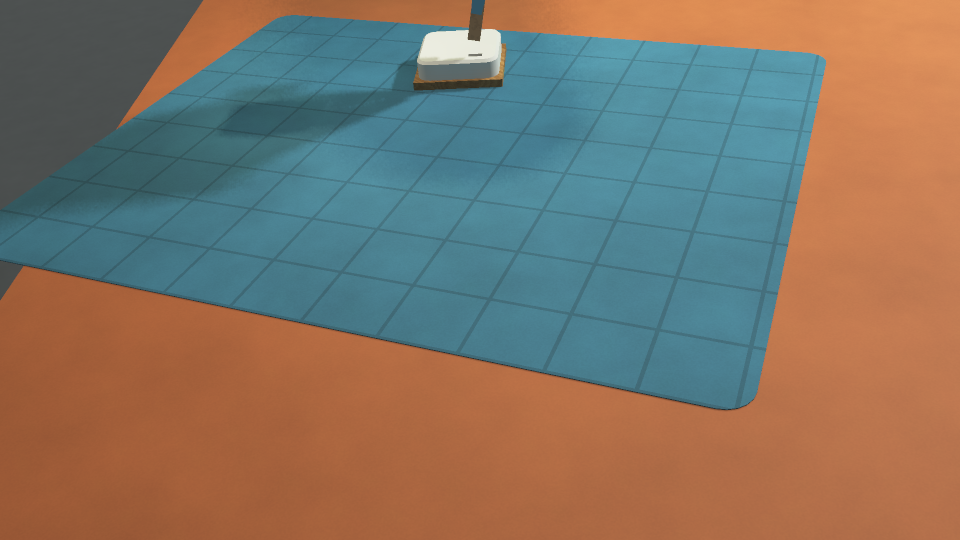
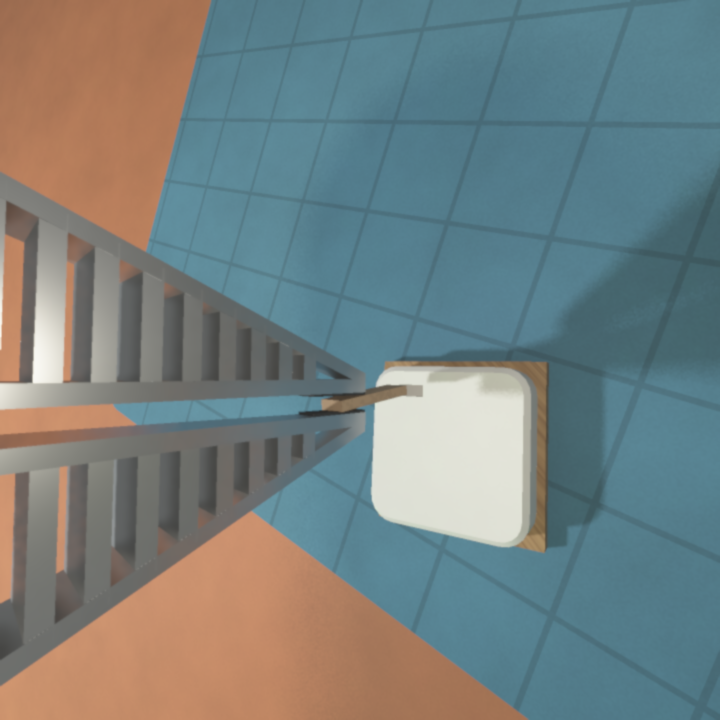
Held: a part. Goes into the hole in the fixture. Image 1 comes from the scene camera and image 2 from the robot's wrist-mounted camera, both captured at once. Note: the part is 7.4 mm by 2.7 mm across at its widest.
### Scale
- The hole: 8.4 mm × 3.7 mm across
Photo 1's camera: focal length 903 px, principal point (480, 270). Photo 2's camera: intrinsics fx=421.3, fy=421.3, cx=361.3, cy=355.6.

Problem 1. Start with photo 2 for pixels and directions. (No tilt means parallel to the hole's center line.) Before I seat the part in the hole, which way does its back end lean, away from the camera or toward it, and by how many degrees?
Away from the camera, by 11 degrees.

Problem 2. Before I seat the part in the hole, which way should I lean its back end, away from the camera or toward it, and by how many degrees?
Toward the camera, by 11 degrees.

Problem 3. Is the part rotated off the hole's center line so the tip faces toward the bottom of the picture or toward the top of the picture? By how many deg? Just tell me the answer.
Up, 10°

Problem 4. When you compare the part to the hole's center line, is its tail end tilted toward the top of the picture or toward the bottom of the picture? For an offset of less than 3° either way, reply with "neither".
Down
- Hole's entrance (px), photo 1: (475, 55)
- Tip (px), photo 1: (473, 40)
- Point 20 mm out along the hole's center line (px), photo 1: (472, 22)
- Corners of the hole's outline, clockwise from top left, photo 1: (468, 54), (482, 53), (481, 56), (467, 56)
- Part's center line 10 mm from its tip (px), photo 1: (475, 22)
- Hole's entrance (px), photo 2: (410, 390)
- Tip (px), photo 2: (396, 389)
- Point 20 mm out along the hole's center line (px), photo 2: (379, 389)
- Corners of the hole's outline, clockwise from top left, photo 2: (398, 384), (423, 385), (422, 397), (398, 395)
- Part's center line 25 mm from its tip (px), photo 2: (334, 404)
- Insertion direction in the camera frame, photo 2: [0.53, 0.08, 0.85]
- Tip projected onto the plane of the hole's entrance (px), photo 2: (410, 390)
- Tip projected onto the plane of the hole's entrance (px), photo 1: (475, 55)
